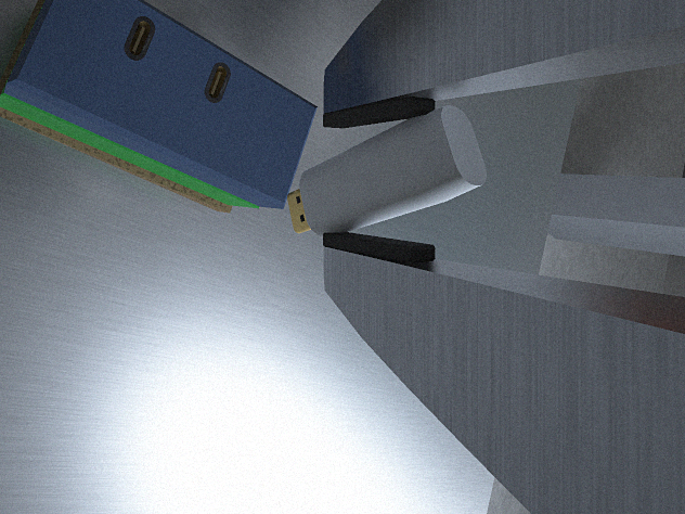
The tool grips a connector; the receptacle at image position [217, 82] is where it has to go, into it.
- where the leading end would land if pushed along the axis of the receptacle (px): (219, 204)
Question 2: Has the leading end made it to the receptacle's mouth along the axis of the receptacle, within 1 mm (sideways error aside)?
no
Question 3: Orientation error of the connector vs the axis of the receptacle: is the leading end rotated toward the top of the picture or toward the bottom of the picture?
down
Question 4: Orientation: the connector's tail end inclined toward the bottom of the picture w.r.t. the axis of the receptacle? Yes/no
no
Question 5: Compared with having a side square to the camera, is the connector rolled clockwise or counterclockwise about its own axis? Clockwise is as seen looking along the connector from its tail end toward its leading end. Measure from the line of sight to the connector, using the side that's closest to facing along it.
clockwise
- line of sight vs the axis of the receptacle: 29°
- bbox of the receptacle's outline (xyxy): [208, 66, 226, 98]
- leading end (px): (294, 213)
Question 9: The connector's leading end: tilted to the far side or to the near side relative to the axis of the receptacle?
near side
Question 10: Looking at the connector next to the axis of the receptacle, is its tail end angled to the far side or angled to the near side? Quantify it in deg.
far side, 8°
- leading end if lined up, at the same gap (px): (292, 52)
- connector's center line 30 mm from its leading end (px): (425, 160)
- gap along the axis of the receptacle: 32.6 mm
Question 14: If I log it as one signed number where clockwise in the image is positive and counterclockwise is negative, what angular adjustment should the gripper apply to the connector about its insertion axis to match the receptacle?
22°
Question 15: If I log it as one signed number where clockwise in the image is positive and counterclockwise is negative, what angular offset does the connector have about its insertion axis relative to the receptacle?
-22°
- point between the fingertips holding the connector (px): (332, 180)
